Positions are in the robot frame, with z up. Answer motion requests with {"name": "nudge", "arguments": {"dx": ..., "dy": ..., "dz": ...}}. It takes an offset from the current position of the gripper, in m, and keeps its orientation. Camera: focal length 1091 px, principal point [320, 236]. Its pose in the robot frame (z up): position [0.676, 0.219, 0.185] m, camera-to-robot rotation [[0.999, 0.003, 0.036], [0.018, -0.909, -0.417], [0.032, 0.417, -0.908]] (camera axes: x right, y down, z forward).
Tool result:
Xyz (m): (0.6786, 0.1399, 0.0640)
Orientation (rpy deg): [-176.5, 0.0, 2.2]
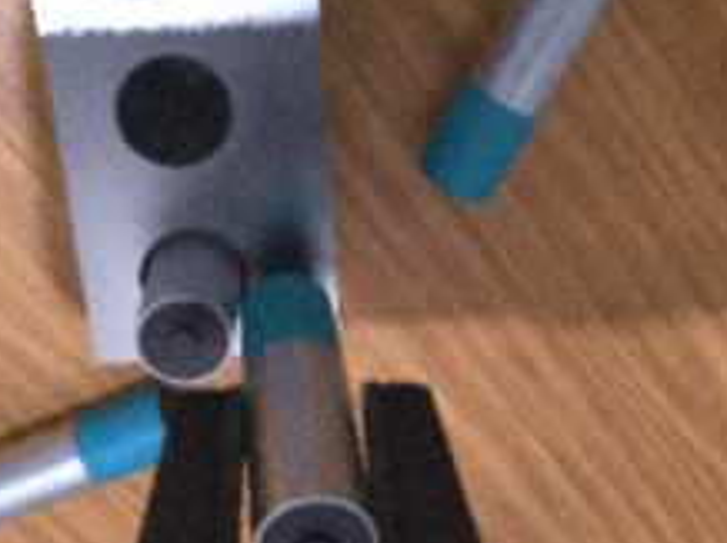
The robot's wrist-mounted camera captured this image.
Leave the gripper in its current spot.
{"name": "nudge", "arguments": {"dx": 0.0000, "dy": 0.0000, "dz": 0.0000}}
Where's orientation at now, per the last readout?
[-176.5, 0.0, 2.2]
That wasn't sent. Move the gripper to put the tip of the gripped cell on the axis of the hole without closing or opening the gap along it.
{"name": "nudge", "arguments": {"dx": -0.0164, "dy": 0.0292, "dz": 0.0000}}
